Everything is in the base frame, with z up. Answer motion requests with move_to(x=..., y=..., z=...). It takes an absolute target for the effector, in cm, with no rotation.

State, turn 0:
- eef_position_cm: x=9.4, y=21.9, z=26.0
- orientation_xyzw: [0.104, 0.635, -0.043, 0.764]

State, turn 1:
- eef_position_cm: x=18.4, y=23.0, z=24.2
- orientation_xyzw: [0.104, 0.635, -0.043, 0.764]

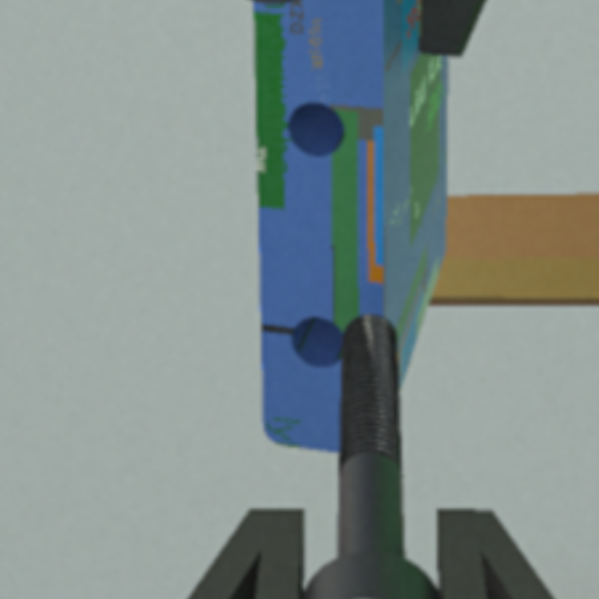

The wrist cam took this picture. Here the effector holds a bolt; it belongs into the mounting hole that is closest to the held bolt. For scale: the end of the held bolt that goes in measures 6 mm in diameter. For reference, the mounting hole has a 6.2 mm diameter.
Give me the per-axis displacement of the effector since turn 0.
x=9.0, y=1.1, z=-1.8

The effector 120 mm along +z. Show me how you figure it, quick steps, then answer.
Now at x=18.4, y=23.0, z=24.2
Move by x=0.0, y=0.0, z=12.0
x: 18.4 + 0.0 = 18.4
y: 23.0 + 0.0 = 23.0
z: 24.2 + 12.0 = 36.2
Final answer: move_to(x=18.4, y=23.0, z=36.2)
